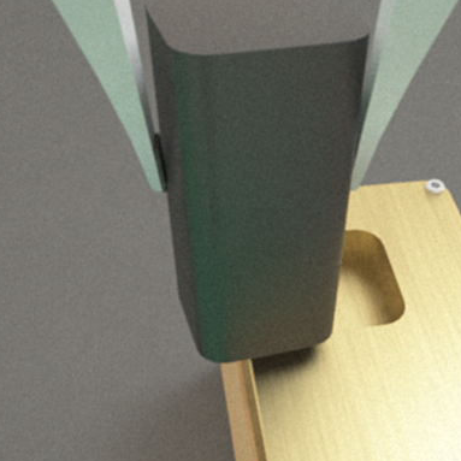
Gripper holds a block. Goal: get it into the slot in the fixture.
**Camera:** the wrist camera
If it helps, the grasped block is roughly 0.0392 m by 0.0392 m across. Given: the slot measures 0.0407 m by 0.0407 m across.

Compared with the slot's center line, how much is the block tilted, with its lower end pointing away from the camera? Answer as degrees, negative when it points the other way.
-11
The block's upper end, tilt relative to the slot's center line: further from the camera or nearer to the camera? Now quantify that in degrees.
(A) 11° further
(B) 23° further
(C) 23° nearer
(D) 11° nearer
A
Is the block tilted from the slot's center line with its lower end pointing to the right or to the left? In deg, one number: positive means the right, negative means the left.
3
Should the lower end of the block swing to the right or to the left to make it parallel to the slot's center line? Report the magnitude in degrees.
3° left
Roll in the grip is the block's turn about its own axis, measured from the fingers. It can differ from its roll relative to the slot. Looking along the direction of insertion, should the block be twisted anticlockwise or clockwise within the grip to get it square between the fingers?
clockwise
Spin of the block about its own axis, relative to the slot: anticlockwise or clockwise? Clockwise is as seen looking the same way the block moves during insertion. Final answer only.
anticlockwise
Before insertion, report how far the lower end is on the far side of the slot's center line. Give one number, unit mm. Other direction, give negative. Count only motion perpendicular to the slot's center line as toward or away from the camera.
-19.7
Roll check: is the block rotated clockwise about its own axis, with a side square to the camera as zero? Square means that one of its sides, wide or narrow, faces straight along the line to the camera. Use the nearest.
no
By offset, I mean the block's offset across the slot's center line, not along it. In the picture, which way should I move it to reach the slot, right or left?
right
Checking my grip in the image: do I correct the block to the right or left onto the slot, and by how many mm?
Right, 22.1 mm
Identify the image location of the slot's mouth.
(331, 278)
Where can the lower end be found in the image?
(253, 310)
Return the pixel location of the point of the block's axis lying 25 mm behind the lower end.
(253, 234)
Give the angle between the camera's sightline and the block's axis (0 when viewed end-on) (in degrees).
51
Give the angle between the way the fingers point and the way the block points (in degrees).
24
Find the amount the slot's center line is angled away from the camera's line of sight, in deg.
44
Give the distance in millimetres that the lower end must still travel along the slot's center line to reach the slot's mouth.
4.2 mm
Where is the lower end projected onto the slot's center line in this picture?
(333, 268)
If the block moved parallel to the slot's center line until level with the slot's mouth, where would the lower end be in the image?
(253, 319)
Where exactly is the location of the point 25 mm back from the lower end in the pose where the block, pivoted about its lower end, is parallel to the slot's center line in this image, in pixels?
(255, 246)
